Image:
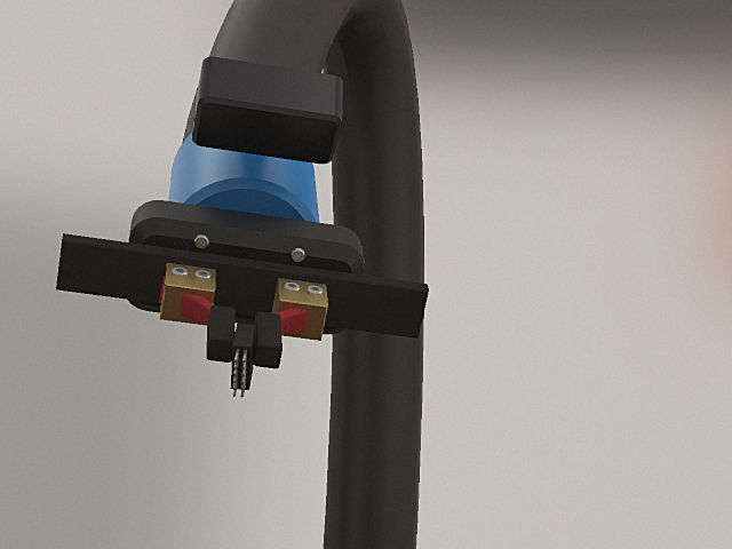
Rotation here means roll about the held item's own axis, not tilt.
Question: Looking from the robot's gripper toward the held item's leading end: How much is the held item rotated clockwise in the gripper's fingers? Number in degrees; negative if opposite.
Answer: 6.4
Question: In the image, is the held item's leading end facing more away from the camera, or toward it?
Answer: Toward
